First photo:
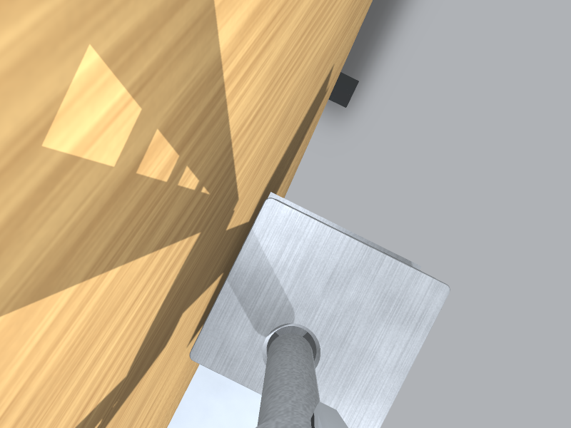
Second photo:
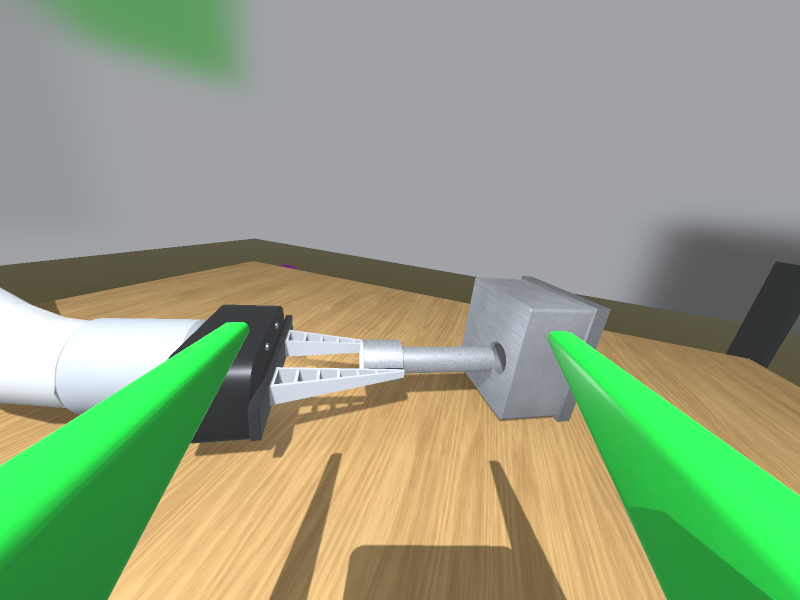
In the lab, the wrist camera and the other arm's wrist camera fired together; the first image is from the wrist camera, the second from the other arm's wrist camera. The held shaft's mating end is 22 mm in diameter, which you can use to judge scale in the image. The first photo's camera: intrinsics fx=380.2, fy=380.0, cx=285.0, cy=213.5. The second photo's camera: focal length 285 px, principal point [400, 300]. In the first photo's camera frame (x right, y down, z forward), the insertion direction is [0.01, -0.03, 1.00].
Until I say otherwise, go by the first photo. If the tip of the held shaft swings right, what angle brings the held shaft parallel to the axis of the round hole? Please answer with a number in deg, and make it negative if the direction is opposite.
0.2

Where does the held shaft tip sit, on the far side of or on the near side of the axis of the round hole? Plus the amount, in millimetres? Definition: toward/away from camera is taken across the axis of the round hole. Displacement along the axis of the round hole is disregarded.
1.4 mm to the near side

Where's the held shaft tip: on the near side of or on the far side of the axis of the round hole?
Near side
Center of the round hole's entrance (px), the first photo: [291, 352]
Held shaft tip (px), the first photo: [290, 355]
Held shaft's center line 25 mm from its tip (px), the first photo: [290, 379]
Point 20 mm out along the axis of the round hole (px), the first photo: [291, 369]
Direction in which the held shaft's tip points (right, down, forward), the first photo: [0.01, -0.03, 1.00]
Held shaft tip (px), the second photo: [487, 358]
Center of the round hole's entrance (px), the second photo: [496, 358]
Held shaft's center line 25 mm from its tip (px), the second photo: [462, 359]
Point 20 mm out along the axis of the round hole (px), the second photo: [475, 358]
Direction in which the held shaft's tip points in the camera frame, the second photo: [0.97, 0.04, 0.23]
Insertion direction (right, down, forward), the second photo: [0.97, 0.03, 0.23]
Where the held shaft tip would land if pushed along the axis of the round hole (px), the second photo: [495, 358]
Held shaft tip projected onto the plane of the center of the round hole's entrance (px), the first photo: [290, 349]

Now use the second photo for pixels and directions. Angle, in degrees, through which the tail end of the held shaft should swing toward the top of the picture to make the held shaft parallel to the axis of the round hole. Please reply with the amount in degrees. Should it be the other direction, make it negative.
-0.2

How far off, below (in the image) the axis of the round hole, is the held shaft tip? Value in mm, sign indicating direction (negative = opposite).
0.4
